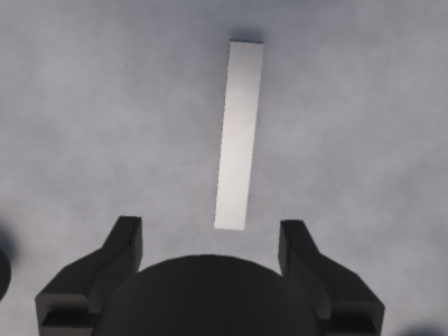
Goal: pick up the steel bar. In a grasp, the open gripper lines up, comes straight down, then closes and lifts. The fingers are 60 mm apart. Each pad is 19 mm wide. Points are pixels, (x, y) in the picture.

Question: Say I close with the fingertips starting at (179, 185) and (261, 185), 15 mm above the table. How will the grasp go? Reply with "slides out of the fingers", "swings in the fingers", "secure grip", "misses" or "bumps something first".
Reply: misses
